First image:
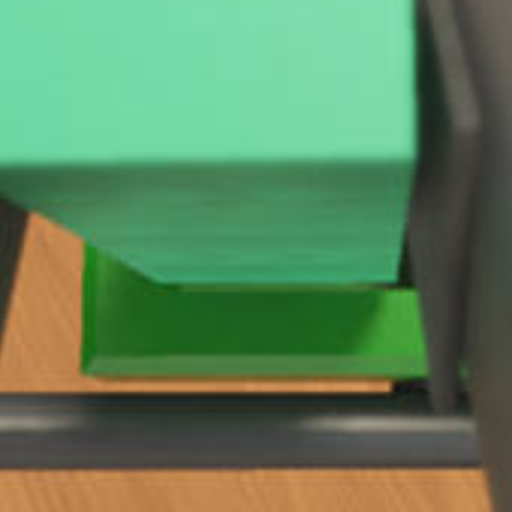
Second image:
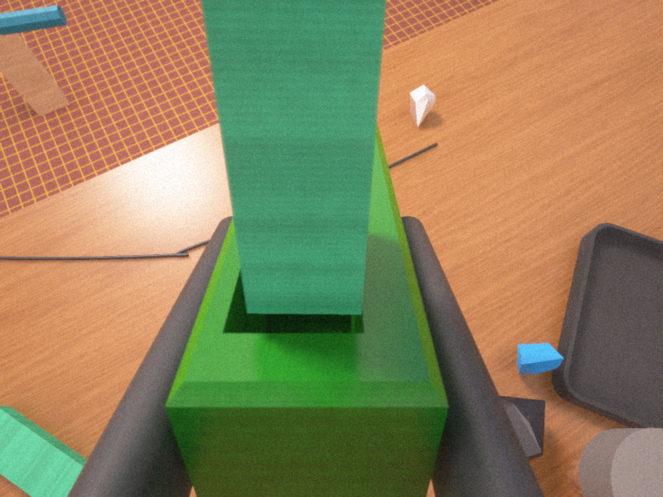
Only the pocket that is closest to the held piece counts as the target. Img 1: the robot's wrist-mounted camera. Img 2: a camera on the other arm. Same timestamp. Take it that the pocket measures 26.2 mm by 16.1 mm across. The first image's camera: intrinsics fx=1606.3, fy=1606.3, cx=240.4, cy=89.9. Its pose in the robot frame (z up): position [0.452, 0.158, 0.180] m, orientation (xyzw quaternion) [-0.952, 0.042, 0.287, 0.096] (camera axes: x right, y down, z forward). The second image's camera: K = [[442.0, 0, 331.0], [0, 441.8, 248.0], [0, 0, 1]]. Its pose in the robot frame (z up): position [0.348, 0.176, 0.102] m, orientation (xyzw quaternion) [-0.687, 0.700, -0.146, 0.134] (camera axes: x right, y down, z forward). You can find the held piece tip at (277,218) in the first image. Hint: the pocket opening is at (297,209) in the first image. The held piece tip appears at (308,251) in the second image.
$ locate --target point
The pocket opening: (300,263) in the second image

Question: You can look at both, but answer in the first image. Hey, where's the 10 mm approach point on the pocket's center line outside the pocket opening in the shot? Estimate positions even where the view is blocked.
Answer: (298,195)
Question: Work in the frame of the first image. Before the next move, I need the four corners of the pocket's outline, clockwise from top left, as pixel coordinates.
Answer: (166,130), (428,128), (432,290), (164,291)
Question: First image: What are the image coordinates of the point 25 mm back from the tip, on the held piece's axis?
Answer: (258,183)
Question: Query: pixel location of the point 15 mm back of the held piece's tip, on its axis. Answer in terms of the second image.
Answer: (306,142)
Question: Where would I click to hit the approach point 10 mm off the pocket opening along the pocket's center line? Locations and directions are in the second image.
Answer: (296,199)
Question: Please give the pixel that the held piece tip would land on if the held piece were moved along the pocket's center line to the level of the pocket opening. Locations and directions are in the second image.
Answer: (309,273)
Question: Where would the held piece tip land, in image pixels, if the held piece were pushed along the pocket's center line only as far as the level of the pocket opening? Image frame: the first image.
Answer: (277,223)
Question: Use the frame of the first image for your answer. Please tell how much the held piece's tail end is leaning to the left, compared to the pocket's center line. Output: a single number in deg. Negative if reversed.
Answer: 3
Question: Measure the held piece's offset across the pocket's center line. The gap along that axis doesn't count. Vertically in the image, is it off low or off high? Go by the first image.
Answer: Low
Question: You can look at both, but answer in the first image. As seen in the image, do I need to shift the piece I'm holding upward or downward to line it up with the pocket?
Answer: upward
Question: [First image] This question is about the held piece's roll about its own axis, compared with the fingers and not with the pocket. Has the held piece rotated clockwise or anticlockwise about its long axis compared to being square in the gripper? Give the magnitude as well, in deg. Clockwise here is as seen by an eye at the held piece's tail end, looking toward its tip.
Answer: 0 deg
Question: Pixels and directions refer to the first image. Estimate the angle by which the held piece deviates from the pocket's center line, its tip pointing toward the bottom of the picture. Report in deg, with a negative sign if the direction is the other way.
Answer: -1
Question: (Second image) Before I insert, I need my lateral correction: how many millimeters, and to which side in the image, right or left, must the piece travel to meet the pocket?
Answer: 1 mm, left
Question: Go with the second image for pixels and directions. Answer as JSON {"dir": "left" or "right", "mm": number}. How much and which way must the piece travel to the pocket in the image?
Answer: {"dir": "left", "mm": 1}
